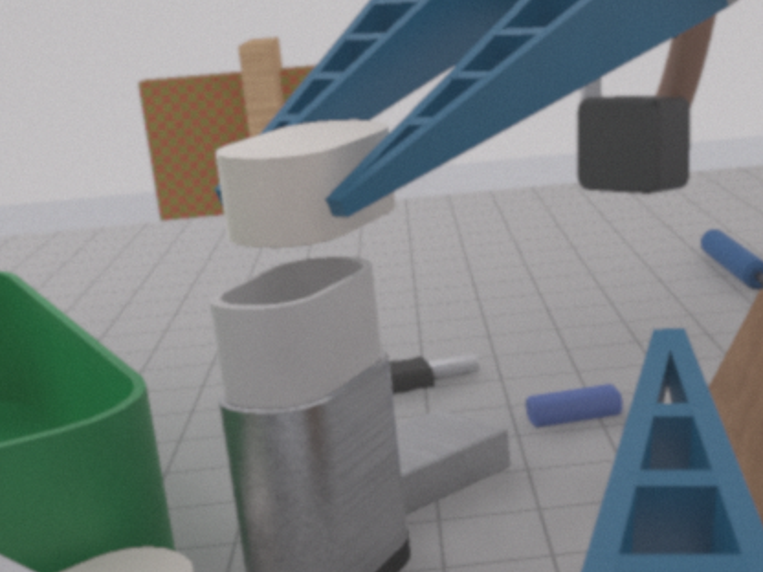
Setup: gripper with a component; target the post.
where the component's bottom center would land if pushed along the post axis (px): (318, 251)
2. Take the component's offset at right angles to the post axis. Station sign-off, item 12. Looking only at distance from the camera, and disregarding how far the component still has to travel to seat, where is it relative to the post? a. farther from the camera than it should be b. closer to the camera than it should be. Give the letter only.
a
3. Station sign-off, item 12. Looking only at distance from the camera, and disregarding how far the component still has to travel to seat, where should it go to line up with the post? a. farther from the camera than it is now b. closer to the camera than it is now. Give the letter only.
b
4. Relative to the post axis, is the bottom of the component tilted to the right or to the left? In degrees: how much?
left, 0.4°
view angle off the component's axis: 77.0°
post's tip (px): (294, 281)
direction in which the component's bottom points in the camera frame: [0.06, 0.94, 0.33]
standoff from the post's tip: 6.9 mm
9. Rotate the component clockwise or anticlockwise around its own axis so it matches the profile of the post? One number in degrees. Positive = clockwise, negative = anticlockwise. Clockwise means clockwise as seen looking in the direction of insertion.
-1.7
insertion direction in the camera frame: [0.08, 0.95, 0.30]
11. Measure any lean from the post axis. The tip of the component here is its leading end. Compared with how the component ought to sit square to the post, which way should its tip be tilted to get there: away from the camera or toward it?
Toward it
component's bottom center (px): (315, 222)
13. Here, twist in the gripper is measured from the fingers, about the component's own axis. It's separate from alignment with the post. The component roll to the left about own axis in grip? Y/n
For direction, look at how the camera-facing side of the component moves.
no
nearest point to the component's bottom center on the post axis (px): (289, 249)
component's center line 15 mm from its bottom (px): (307, 157)
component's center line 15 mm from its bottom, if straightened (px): (307, 156)
